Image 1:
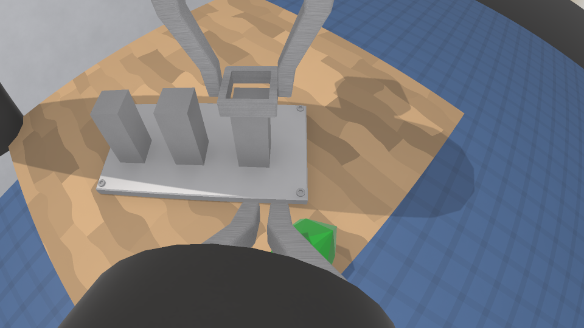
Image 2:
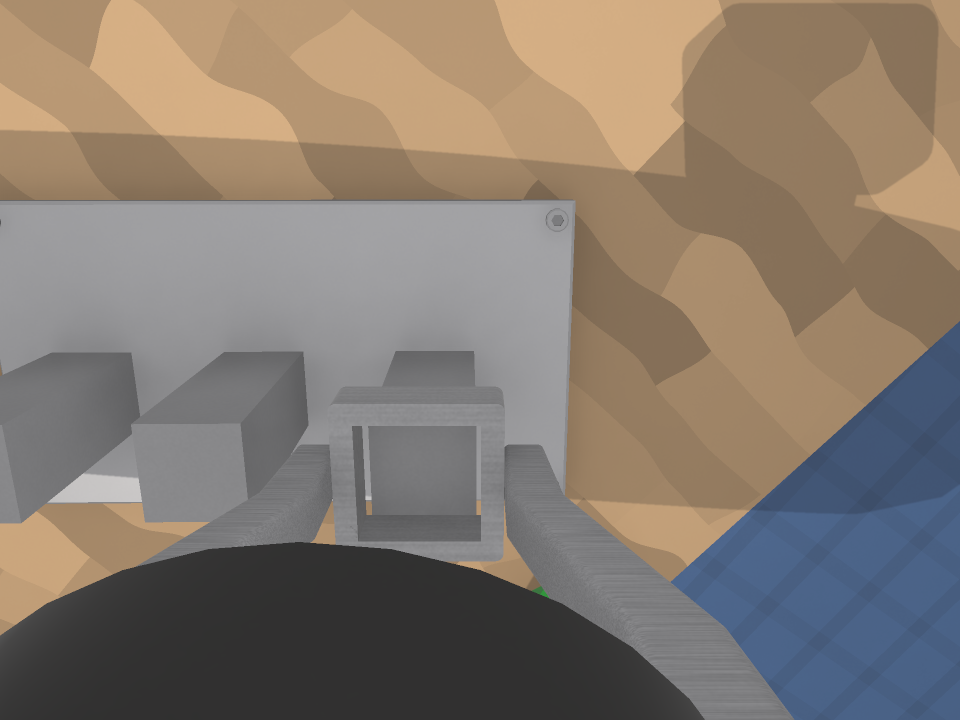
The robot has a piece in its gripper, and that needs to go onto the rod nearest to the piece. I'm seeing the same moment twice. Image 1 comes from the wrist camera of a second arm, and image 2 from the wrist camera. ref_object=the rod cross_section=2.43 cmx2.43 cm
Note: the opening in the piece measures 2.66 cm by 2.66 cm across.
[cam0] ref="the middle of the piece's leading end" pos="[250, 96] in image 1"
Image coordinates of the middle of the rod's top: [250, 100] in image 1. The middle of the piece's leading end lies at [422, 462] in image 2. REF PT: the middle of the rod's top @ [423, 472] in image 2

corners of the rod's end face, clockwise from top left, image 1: [234, 87], [269, 88], [267, 114], [229, 113]
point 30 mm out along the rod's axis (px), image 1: [247, 64]
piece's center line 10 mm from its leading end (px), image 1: [249, 85]
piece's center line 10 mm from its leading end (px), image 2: [418, 481]
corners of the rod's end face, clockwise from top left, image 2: [368, 422], [476, 422], [476, 519], [372, 520]
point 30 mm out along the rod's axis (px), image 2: [413, 540]
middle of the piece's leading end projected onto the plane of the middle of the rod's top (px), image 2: [422, 461]
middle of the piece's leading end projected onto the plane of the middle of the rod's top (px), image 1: [250, 97]

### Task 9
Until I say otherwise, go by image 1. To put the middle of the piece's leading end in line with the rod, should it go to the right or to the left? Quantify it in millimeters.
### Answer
left, 0.3 mm

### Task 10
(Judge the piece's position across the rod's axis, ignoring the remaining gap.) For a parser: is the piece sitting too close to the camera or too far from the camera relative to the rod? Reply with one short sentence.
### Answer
It is too far from the camera.

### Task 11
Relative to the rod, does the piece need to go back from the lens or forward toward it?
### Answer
Forward toward the lens, 2.7 mm.
